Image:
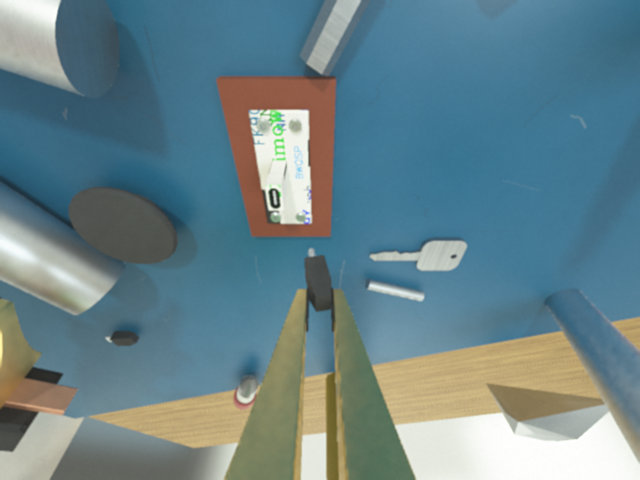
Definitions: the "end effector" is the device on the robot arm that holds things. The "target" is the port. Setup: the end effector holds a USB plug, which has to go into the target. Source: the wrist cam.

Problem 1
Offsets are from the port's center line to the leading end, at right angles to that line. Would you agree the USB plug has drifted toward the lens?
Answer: No

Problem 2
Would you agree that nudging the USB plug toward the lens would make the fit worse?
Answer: No

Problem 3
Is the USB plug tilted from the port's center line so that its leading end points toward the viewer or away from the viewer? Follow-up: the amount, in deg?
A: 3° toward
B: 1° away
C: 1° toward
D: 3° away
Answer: D

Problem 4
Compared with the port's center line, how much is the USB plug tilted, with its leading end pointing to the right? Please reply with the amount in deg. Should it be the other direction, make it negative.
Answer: -11

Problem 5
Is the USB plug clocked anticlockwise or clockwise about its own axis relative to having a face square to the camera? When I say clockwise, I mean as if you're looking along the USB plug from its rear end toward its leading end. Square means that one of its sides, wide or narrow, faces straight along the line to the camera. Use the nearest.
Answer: clockwise
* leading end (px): (311, 255)
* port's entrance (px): (274, 198)
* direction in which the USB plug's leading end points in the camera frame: [-0.19, -0.64, 0.74]
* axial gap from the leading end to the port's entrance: 12.6 mm
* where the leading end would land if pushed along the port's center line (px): (312, 235)
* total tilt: 11°
